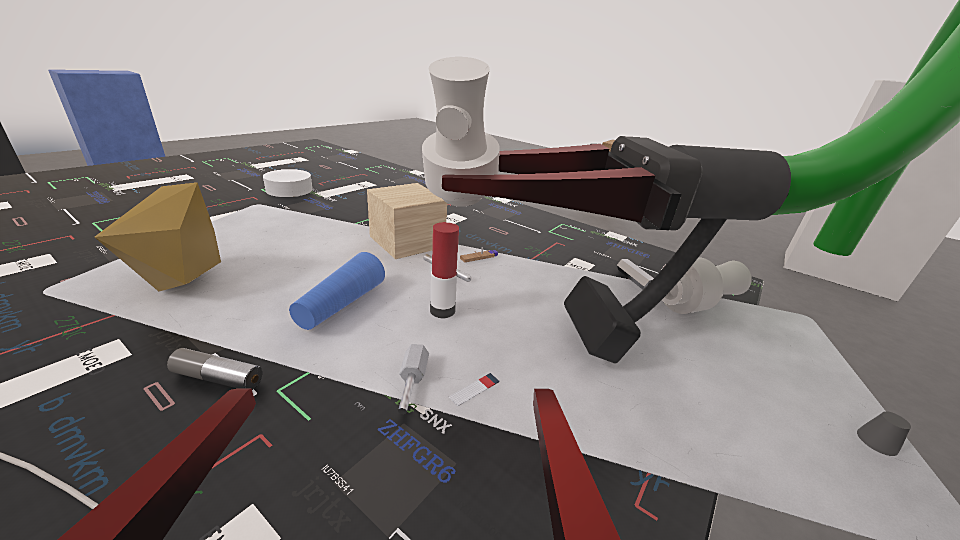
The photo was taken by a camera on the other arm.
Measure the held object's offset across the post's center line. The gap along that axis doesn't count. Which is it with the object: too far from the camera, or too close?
Too close to the camera, 6 mm.
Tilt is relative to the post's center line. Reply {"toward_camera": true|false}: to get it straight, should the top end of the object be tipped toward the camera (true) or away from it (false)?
{"toward_camera": false}
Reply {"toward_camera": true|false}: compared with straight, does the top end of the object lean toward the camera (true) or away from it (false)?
{"toward_camera": true}
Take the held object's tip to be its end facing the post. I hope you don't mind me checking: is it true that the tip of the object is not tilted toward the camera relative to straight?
Yes
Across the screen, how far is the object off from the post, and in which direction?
9 mm to the right
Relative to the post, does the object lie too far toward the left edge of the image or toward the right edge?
It lies too far toward the right edge.
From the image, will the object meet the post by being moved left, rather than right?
Yes
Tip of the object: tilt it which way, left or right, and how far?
4° to the left
